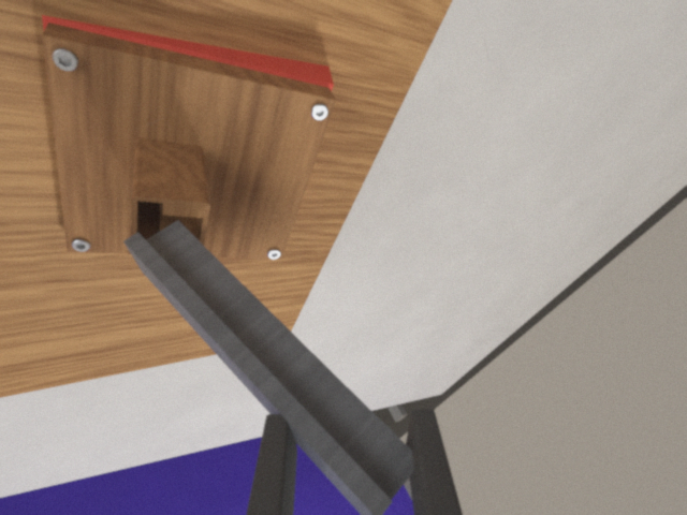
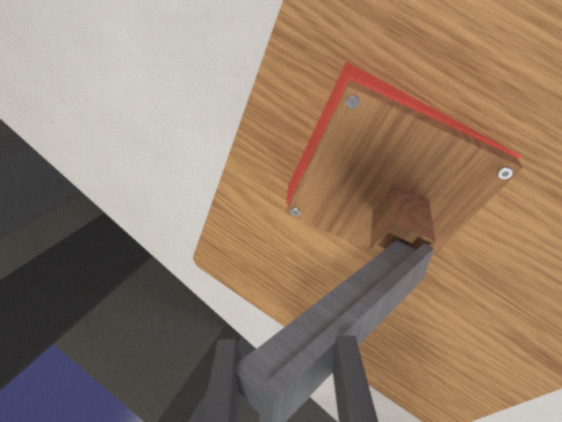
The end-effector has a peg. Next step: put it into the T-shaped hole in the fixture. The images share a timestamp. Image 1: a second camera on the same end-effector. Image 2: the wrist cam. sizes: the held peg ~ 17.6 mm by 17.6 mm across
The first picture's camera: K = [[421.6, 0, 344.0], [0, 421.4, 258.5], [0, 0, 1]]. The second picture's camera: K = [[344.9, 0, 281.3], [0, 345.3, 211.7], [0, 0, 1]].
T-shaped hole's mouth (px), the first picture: (170, 227)
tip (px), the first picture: (157, 242)
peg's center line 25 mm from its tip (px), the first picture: (204, 290)
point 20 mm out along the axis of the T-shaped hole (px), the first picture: (171, 270)
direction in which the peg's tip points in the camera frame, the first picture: [-0.72, -0.61, 0.34]
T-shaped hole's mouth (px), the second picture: (401, 247)
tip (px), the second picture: (411, 255)
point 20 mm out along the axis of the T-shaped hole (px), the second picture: (402, 277)
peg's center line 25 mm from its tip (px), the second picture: (385, 277)
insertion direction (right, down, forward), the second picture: [0.24, -0.60, 0.76]
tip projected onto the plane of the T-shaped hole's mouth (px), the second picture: (410, 247)
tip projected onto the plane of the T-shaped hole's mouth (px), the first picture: (157, 231)

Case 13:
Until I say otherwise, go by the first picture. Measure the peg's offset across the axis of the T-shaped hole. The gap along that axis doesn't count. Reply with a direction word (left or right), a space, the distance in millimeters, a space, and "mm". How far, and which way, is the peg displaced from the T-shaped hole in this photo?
left 4 mm

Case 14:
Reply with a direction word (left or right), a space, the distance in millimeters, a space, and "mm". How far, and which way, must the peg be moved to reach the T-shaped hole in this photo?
right 4 mm

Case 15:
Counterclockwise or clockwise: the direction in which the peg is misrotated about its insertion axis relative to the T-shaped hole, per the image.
counterclockwise

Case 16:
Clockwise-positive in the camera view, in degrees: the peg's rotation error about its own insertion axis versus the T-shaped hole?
-21°

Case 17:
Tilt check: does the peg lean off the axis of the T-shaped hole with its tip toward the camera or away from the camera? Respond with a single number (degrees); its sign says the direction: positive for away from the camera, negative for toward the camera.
-1

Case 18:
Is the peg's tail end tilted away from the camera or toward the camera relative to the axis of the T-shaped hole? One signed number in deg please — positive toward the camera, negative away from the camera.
-1

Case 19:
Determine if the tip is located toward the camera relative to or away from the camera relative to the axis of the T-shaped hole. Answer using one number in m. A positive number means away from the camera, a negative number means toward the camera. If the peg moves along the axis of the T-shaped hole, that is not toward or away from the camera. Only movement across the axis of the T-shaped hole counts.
0.002

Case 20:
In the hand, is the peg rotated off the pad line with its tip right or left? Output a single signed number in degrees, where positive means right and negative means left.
-44
